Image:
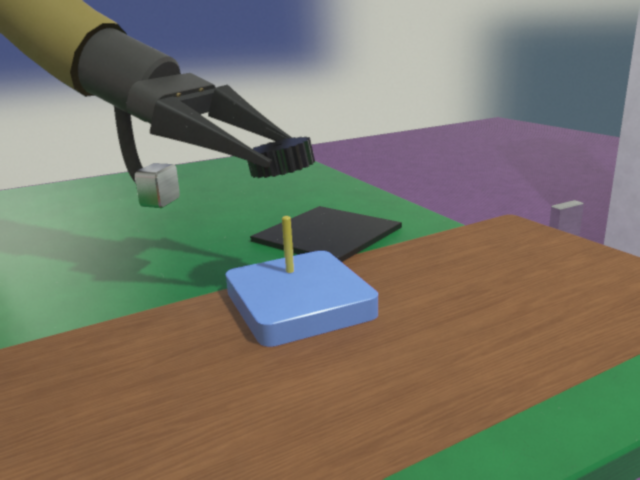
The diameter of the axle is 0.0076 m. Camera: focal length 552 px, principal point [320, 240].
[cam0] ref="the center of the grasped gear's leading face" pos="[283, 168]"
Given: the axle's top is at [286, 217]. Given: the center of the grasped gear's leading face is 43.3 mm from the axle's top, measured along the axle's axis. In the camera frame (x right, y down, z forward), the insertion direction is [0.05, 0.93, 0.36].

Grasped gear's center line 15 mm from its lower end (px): [279, 150]
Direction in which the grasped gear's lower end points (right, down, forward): [0.21, 0.92, 0.32]
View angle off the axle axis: 71°
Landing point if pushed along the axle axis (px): [286, 217]
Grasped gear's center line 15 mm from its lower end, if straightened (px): [281, 150]

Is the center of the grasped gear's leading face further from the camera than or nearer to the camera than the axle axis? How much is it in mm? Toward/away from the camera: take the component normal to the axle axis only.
Hard to tell from this view: somewhere between 4.0 mm nearer and 8.0 mm further. A closer look or another angle would help.

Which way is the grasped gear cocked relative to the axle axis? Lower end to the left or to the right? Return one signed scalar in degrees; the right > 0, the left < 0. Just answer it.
9

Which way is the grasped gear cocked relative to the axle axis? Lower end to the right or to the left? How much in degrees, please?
9° right

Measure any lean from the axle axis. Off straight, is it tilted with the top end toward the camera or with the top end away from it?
Top away

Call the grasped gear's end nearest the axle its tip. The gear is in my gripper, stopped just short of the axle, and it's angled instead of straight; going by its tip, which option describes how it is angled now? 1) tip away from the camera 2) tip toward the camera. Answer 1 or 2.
2
